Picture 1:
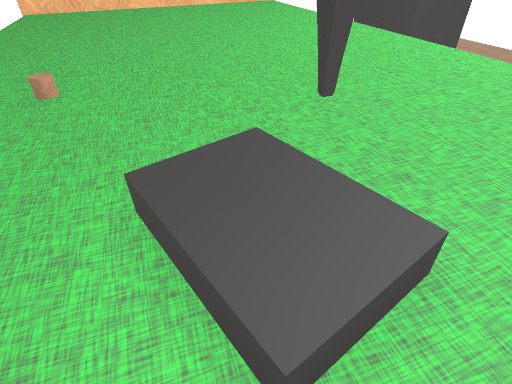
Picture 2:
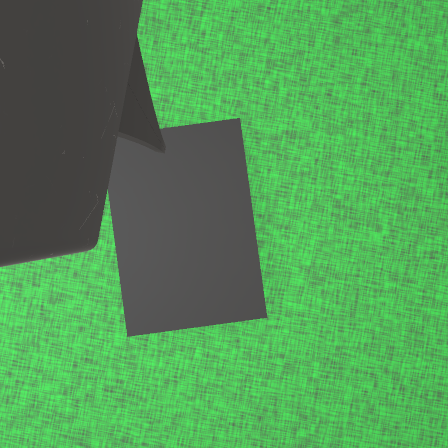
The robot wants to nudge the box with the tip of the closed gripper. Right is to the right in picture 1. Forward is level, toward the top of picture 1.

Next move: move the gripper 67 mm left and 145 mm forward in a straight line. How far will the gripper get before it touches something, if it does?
All the way
